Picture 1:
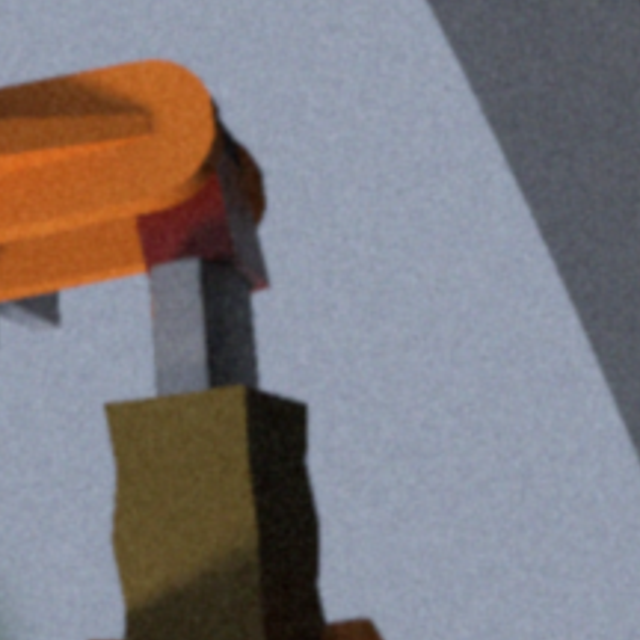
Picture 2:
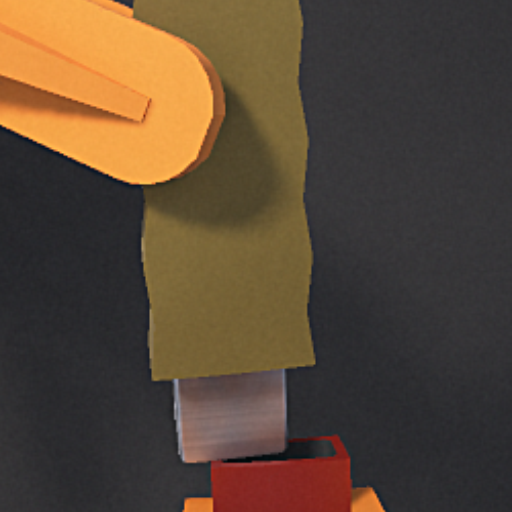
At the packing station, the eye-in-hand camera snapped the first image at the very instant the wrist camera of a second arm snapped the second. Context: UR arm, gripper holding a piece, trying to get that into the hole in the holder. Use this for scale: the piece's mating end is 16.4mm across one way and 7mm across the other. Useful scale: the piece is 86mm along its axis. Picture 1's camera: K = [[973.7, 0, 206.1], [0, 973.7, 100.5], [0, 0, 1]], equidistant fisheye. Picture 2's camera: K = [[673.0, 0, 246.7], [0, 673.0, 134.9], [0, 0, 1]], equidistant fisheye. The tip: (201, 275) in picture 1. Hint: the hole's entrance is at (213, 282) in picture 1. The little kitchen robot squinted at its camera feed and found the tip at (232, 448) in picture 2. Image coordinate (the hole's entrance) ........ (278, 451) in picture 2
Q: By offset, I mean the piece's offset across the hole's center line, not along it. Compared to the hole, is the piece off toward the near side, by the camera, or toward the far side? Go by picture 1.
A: Toward the near side, 7.0 mm.

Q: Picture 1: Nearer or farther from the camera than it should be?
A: nearer

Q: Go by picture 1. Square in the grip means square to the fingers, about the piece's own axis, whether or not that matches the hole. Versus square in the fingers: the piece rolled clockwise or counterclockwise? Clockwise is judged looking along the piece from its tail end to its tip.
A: Counterclockwise

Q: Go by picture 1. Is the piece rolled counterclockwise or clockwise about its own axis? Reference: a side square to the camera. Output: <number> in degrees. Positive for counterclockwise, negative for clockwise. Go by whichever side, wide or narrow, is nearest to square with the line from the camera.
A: 22

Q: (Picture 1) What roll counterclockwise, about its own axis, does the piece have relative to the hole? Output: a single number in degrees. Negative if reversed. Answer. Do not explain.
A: 7
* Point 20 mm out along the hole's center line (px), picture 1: (247, 431)
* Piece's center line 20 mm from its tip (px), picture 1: (214, 437)
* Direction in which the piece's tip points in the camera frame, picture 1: [-0.08, -0.90, 0.43]
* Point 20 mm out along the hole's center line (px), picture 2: (273, 327)
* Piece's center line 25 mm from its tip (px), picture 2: (223, 296)
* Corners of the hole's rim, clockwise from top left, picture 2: (221, 445), (330, 439), (338, 456), (221, 463)
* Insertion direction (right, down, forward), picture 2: [0.04, 0.99, -0.11]
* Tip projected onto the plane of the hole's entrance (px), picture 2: (232, 453)
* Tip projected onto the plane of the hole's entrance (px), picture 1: (200, 269)
